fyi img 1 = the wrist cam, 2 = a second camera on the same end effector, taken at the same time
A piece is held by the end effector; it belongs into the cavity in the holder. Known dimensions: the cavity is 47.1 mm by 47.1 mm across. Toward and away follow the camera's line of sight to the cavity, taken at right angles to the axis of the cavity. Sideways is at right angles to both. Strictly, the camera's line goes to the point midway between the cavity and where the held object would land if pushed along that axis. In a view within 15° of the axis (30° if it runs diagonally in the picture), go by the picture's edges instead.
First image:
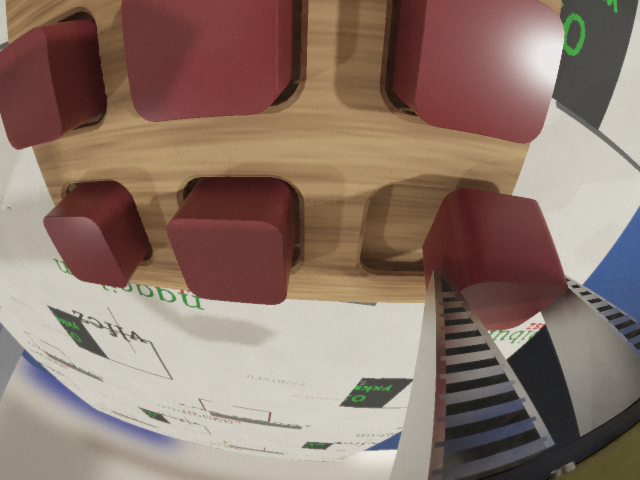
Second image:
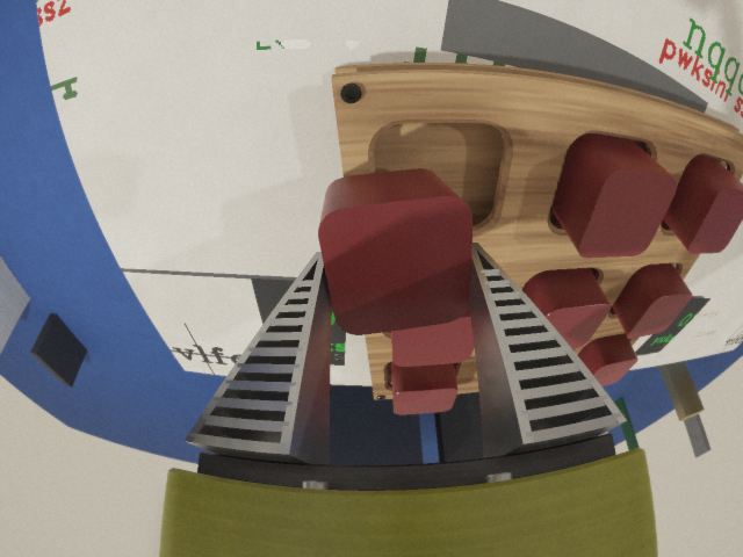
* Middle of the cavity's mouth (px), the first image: [420, 239]
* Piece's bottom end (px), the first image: [479, 229]
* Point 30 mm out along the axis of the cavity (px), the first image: [439, 296]
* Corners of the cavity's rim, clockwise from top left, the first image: [372, 184], [488, 195], [452, 279], [357, 277]
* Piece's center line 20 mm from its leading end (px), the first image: [490, 274]
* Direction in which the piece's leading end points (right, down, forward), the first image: [0.11, -0.82, 0.57]
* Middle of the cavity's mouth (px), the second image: [441, 185]
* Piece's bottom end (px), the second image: [387, 226]
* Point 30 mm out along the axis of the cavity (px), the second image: [459, 238]
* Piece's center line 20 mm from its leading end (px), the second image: [394, 250]
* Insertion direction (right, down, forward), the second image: [-0.02, -0.72, 0.69]
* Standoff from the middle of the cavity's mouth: 6.9 mm
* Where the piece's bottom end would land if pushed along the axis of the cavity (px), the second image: [386, 215]
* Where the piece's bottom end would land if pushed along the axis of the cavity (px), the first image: [473, 218]
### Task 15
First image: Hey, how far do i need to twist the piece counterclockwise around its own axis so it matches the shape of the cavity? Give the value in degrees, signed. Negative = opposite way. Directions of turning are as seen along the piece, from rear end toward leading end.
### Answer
-2
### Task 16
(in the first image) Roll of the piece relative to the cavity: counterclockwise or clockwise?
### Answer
Counterclockwise
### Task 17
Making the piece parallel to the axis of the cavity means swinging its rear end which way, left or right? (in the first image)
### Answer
Right
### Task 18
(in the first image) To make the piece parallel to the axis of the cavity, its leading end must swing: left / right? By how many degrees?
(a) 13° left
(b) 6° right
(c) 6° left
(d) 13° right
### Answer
a
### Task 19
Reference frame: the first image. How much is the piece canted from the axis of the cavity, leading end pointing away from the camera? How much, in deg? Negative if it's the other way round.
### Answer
-10
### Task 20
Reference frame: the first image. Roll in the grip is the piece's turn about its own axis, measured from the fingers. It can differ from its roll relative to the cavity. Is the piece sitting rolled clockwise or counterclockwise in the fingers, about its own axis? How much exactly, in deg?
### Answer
Counterclockwise, 1°
